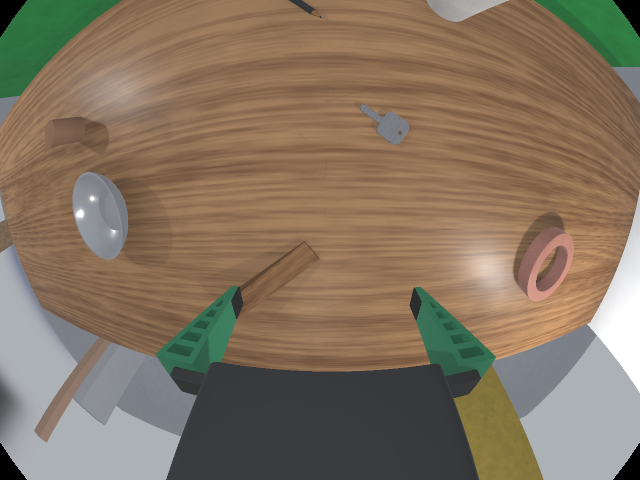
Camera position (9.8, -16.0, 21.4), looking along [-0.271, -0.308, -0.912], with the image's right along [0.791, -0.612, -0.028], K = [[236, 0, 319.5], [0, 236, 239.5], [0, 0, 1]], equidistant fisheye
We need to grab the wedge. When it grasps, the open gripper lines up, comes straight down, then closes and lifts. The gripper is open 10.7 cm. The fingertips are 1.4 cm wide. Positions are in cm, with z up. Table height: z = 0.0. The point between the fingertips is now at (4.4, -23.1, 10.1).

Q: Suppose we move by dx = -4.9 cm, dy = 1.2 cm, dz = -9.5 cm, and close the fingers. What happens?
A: It slips out of the fingers as they lift.
